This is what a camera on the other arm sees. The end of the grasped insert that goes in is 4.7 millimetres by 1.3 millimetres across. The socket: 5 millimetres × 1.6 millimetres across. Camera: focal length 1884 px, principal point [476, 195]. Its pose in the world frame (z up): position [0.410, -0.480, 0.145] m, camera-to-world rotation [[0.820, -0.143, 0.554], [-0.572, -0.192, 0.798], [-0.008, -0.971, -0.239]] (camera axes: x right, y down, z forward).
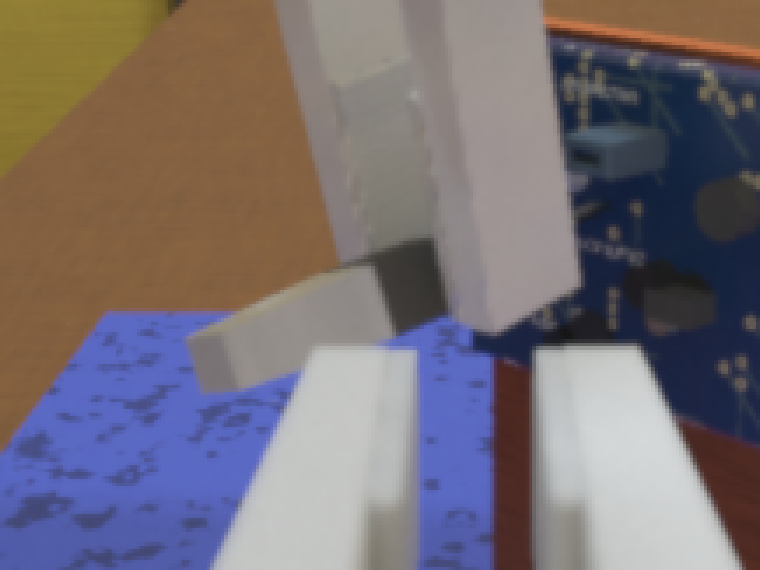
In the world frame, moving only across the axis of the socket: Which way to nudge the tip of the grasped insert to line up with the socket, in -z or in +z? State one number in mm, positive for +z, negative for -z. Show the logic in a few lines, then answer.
Move down in the image ≈ -6.5 mm, along [0.04, -0.32, -0.95]
Move away from the camera ≈ 3.3 mm, along [-0.12, 0.94, -0.32]
z: -6.5 × -0.95 + 3.3 × -0.32 = 5.1 mm
Answer: 5.1
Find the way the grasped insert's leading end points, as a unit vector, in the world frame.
[0.99, 0.12, 0.12]
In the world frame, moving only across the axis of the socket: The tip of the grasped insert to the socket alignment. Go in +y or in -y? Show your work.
Move down in the image ≈ -6.5 mm, along [0.04, -0.32, -0.95]
Move away from the camera ≈ 3.3 mm, along [-0.12, 0.94, -0.32]
y: -6.5 × -0.32 + 3.3 × 0.94 = 5.2 mm
Answer: +y
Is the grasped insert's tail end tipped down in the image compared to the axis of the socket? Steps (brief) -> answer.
Leading end at [598, 207]
50 mm back along its center line: [279, 336]
If it were straight, that would be at [276, 286]
The difference has a component of 50.1 px down in the image
At about 9.19 px/mm, that's 50.1 / 9.19 = 5.5 mm
Its tail end leans asin(5.5 / 50) = 6° that way, so its leading end points up in the image
Answer: yes
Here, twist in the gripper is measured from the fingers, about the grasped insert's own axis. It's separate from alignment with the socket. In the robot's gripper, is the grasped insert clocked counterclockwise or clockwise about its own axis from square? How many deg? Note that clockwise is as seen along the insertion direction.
Can't tell exactly from this view: probably between 7 degrees clockwise and 25 degrees counterclockwise. A closer look or another angle would help.
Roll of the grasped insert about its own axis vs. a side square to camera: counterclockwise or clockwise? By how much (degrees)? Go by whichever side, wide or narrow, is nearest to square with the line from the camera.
Hard to tell from this view: probably between 31 degrees clockwise and 1 degree counterclockwise. A closer look or another angle would help.
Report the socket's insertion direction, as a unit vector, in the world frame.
[0.99, 0.13, 0.00]
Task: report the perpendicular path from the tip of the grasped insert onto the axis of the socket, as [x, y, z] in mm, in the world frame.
[-0.7, 5.2, 5.1]
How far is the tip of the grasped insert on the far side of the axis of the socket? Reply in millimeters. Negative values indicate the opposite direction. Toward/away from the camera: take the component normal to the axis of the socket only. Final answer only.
-3.3
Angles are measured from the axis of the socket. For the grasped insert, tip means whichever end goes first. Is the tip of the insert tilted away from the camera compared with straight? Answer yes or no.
no
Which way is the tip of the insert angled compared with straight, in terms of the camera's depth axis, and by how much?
Toward the camera, 2°
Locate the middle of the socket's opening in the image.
[584, 158]
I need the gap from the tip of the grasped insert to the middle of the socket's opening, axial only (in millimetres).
2.8 mm
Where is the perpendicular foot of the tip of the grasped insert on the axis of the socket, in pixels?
[569, 161]
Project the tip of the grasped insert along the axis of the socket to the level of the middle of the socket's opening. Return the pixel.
[613, 204]
